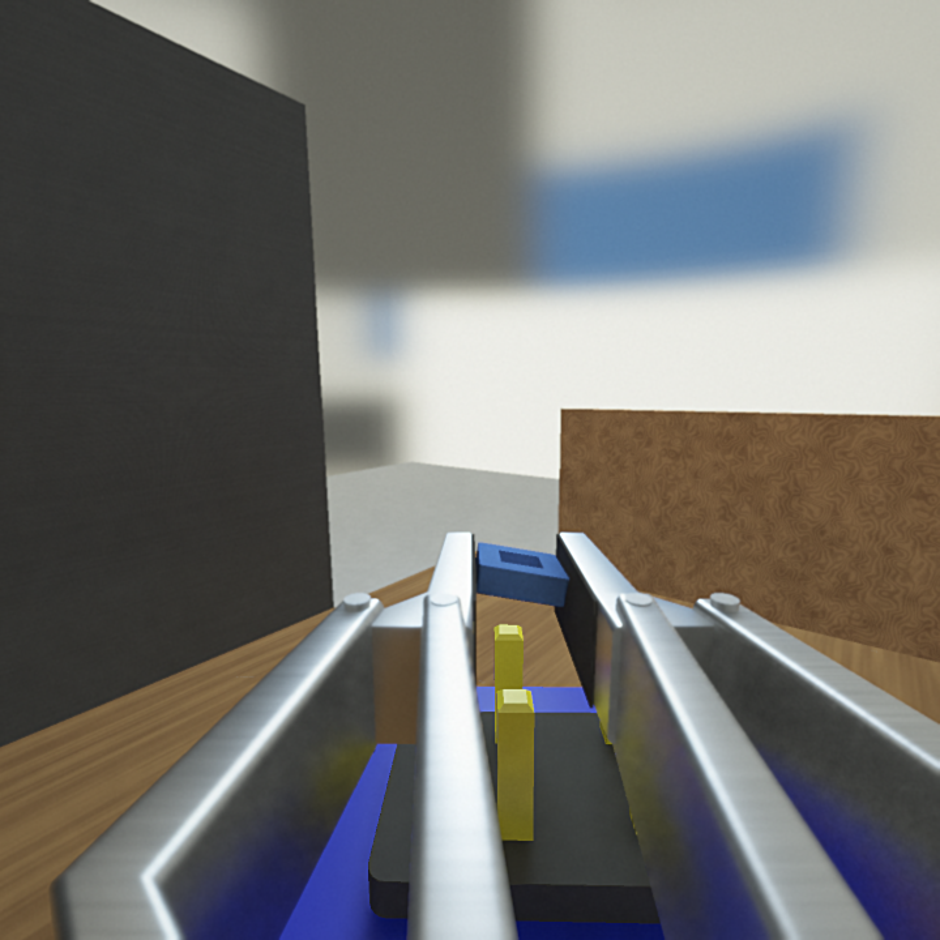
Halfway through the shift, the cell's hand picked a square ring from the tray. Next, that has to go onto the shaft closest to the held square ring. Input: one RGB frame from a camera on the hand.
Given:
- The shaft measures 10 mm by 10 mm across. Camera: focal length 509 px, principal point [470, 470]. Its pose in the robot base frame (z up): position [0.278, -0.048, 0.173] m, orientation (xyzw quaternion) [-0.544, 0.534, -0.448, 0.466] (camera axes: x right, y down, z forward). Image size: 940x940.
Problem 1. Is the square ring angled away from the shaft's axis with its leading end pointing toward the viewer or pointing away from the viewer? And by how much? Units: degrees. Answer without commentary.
toward, 4 degrees
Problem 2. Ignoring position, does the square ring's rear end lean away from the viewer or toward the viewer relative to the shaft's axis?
away
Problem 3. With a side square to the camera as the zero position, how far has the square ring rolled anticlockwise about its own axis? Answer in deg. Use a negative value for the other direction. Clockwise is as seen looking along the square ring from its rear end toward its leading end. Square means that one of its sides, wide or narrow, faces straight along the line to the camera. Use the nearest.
9
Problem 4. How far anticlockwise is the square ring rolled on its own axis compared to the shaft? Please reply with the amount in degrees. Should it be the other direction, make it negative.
2
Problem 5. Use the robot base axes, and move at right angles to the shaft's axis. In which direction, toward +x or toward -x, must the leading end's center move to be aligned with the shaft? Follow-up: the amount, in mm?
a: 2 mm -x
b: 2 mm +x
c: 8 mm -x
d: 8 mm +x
d
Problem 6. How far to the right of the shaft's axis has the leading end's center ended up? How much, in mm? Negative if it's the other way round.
0
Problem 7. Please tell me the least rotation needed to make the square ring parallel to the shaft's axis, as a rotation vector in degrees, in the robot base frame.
[-10, -4, 0]
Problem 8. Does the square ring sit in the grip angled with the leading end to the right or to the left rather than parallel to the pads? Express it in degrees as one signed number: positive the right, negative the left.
-10
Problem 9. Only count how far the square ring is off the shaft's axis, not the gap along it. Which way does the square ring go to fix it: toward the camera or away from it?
Away from the camera, 8 mm.
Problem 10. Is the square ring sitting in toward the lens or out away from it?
in
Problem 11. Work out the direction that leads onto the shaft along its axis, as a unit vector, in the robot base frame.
[0.00, 0.00, -1.00]
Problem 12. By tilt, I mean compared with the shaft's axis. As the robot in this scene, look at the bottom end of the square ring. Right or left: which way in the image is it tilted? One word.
left
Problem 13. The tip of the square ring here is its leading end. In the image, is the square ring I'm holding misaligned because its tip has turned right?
No
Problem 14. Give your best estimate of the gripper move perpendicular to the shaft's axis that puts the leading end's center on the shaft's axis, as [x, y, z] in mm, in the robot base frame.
[7.7, -0.5, 0.0]
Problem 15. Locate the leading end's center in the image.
[515, 585]
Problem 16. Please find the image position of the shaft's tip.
[515, 696]
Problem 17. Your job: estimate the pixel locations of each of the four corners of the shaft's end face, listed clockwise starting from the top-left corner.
[503, 689], [525, 689], [527, 703], [504, 703]
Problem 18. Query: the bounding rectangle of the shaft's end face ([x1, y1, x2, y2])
[503, 689, 527, 703]
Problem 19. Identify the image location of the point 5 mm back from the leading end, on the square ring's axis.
[518, 567]
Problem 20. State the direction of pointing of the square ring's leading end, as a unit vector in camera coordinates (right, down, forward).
[-0.17, 0.98, 0.11]
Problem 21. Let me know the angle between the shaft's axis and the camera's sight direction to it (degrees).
57 degrees
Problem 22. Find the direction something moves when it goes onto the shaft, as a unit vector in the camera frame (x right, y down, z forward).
[0.01, 0.99, 0.16]
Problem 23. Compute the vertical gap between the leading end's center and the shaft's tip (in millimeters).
36 mm
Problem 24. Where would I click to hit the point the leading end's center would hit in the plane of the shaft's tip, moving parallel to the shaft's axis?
[514, 713]
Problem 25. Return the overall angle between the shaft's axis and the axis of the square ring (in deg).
11 degrees
